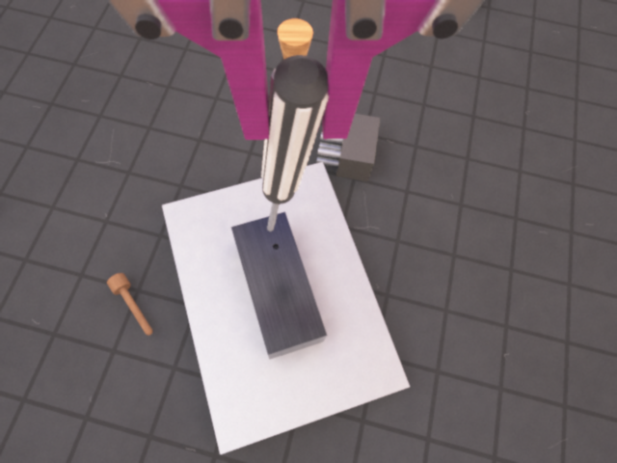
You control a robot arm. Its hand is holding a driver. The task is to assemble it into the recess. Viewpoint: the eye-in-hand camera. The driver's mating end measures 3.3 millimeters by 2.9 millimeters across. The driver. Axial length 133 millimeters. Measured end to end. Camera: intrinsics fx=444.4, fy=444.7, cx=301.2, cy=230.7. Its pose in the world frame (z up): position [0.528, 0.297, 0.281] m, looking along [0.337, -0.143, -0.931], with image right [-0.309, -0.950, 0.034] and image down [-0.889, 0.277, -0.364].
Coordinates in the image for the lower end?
(270, 228)
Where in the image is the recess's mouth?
(275, 246)
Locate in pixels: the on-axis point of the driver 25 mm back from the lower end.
(273, 213)
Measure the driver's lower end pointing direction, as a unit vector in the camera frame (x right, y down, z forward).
[-0.12, 0.26, 0.96]
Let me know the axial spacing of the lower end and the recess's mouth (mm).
22.8
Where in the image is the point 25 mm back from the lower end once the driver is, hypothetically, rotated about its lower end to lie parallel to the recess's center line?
(268, 208)
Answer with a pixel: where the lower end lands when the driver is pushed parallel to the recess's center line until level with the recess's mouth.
(271, 243)
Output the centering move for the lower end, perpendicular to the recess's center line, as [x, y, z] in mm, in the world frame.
[-2.3, -1.7, 0.0]
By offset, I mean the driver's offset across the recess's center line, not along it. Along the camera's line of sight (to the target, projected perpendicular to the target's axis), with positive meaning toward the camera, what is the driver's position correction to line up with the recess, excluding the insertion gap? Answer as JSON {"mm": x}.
{"mm": 1.9}
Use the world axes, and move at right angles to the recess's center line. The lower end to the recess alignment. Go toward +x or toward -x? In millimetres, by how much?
2.3 mm -x
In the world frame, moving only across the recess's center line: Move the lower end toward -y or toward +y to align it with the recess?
-y
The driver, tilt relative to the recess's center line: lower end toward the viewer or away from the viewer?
away
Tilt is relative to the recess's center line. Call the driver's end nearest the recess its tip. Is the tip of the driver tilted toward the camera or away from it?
away
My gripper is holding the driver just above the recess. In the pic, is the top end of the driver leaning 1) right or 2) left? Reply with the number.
1
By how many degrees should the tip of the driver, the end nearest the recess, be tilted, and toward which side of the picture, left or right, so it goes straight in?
5° to the right
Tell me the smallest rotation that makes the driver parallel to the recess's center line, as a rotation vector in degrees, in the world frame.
[-3, 7, 0]
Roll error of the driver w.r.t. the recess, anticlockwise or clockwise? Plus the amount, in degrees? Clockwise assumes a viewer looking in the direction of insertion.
Unclear from this view: probably between 48° clockwise and 6° clockwise. I'd look again from closer, or from another side.
